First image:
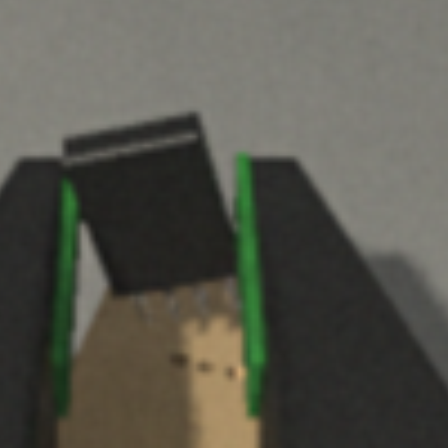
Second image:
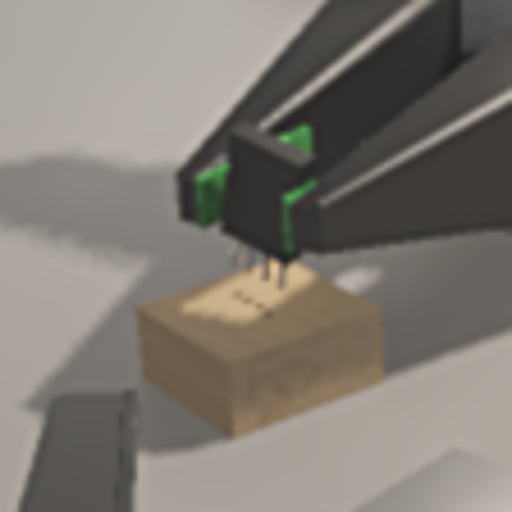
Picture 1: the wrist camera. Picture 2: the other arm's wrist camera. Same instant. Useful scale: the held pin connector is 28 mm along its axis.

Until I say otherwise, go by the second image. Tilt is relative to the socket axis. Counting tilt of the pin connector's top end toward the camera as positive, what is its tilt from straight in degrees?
13°
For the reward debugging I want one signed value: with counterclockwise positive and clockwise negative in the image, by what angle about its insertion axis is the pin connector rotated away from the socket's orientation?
17°
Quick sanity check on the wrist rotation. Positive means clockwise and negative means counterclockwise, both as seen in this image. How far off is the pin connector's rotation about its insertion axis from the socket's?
-17°
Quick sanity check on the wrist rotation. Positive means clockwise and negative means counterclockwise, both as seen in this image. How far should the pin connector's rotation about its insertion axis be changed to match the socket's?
17°
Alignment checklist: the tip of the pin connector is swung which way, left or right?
left
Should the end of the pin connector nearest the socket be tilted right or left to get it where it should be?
right
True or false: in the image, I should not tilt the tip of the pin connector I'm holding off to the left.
True
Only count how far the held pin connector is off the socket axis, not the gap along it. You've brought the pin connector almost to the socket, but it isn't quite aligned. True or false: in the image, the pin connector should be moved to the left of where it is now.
True
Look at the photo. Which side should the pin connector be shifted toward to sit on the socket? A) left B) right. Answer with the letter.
A
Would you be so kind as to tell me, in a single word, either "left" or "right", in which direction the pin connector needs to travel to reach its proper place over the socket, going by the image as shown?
left
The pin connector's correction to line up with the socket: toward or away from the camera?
Away
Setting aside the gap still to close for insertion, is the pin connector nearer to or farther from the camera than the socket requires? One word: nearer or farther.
nearer
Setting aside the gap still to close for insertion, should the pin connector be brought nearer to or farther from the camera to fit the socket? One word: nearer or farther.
farther
